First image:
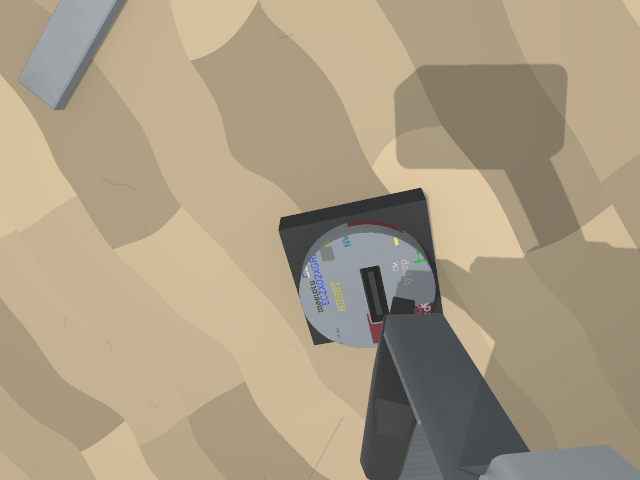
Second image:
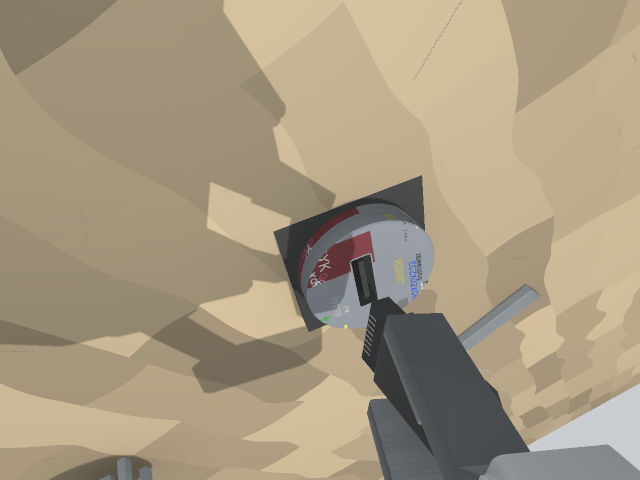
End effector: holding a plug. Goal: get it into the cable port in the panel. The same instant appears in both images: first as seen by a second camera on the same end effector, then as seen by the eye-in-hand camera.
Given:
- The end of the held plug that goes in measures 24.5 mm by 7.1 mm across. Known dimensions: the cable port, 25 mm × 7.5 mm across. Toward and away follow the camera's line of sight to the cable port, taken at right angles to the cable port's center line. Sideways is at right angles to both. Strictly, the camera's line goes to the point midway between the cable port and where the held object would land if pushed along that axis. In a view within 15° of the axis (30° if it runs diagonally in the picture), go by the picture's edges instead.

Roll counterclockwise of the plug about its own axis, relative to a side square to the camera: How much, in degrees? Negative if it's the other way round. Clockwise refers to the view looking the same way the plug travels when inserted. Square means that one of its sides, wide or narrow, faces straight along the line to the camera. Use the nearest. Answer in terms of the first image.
-6
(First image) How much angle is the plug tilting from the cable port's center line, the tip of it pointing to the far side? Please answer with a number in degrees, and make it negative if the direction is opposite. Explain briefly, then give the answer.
If it were straight, the plug would be seen about 38° from end-on
It's seen about 40° from end-on
Its back end leans 40 - 38 = 2° to the far side, so its tip points to the near side
So: -2
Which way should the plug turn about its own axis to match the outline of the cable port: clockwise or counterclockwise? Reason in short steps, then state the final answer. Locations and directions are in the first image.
Across its tip, its midline runs from (387, 324) to (408, 329)
Matched to the cable port, that would run from (387, 327) to (408, 326)
So it's rolled about 19° clockwise
So: Counterclockwise
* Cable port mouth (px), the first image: (375, 295)
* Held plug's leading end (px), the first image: (397, 326)
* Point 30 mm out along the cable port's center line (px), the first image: (382, 346)
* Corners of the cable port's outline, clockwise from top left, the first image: (359, 268), (379, 265), (390, 319), (371, 323)
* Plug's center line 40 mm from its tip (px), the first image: (388, 429)
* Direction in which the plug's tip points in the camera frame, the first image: [0.21, -0.48, 0.85]
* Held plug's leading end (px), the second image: (374, 327)
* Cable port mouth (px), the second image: (365, 281)
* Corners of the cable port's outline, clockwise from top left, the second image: (350, 261), (370, 253), (378, 299), (360, 307)
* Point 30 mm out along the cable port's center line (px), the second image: (403, 342)
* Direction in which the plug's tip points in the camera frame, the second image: [-0.48, -0.48, 0.74]
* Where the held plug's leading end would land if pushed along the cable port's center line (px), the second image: (350, 286)
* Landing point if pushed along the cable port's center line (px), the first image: (391, 293)
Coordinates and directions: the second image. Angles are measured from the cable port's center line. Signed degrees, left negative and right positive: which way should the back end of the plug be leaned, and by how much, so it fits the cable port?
-10°
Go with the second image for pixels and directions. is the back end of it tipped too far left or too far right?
right
